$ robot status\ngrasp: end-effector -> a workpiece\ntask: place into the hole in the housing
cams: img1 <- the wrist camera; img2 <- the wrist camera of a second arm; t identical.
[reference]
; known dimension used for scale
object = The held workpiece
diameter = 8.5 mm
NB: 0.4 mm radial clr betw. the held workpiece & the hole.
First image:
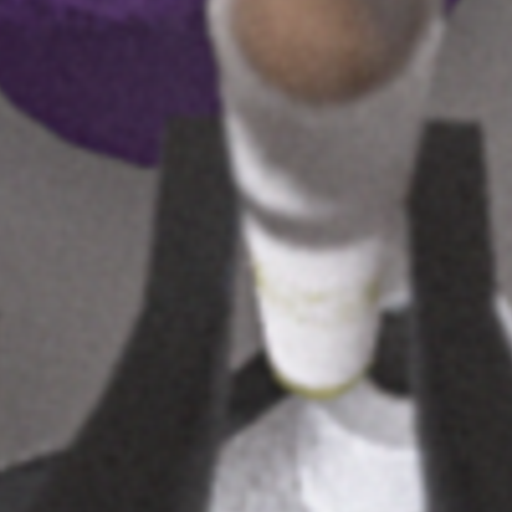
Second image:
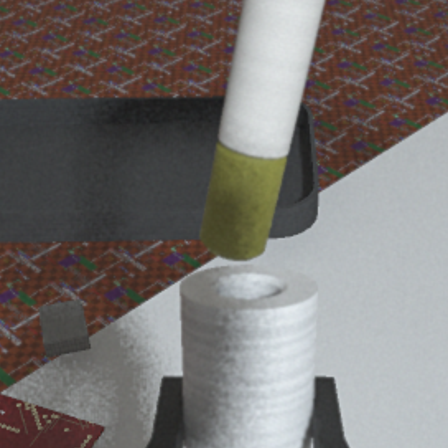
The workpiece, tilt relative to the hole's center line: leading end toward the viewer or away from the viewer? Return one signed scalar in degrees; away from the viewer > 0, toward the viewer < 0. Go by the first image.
15
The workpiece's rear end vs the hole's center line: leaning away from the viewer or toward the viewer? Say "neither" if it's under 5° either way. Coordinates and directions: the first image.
Toward
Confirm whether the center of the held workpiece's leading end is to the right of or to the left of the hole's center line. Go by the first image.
Left
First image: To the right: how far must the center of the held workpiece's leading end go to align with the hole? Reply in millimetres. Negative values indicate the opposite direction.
7.6
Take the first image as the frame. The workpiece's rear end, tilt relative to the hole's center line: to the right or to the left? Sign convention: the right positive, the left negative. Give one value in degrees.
1
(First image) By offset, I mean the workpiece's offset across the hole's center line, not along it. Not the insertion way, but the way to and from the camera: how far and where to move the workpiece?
3.7 mm farther from the camera
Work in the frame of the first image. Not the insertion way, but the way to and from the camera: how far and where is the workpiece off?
3.7 mm too close to the camera
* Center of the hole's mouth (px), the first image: [409, 347]
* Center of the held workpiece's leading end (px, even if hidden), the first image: [320, 351]
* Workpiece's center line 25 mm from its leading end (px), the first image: [321, 319]
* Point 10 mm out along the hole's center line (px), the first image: [413, 306]
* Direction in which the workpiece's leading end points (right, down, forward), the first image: [-0.06, 0.17, 0.98]
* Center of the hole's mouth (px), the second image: [248, 285]
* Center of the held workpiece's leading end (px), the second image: [231, 248]
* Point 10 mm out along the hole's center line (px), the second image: [249, 214]
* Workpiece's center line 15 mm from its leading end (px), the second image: [255, 134]
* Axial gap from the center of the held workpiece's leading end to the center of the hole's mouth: 7.7 mm
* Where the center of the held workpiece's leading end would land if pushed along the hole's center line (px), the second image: [231, 306]
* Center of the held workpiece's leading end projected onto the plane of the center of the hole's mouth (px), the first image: [320, 381]
